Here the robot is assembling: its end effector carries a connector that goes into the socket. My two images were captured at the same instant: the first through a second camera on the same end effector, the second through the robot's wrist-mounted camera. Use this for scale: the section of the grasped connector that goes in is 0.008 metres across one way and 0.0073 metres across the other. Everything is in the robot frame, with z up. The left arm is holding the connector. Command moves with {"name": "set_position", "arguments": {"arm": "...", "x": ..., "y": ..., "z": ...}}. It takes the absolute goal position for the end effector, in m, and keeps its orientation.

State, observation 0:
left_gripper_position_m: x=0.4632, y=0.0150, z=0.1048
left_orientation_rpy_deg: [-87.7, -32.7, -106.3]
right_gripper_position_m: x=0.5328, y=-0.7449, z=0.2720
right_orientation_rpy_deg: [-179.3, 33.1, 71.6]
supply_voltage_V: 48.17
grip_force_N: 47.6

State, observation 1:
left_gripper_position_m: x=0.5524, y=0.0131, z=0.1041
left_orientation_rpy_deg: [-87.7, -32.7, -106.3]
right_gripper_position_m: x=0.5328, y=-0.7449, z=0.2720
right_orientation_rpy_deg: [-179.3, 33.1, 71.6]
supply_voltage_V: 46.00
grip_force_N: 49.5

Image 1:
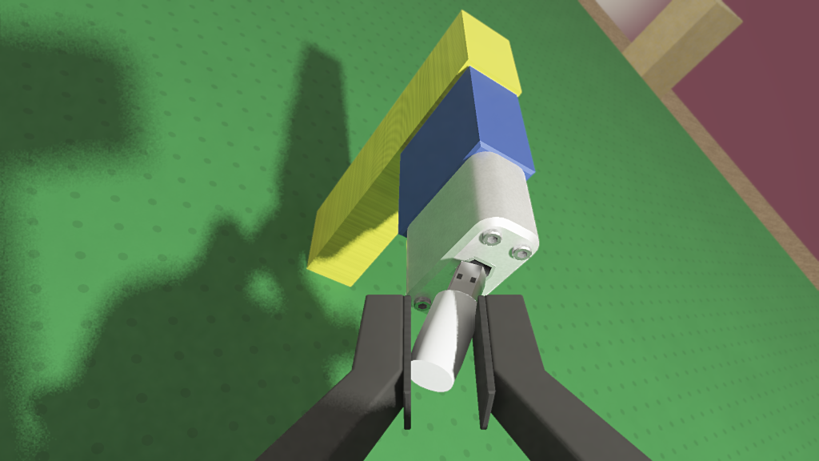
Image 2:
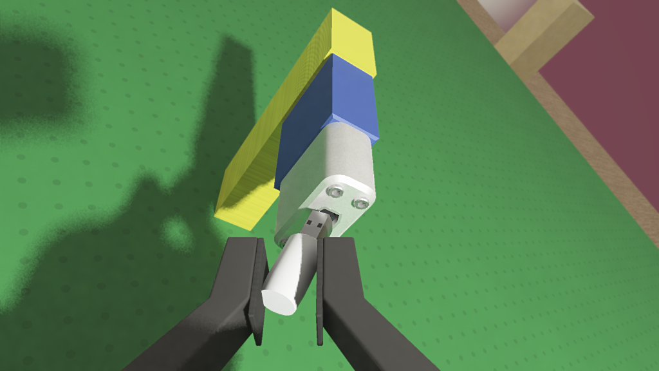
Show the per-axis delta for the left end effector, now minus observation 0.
x=0.0892, y=-0.0019, z=-0.0007
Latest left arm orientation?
[-87.7, -32.7, -106.3]
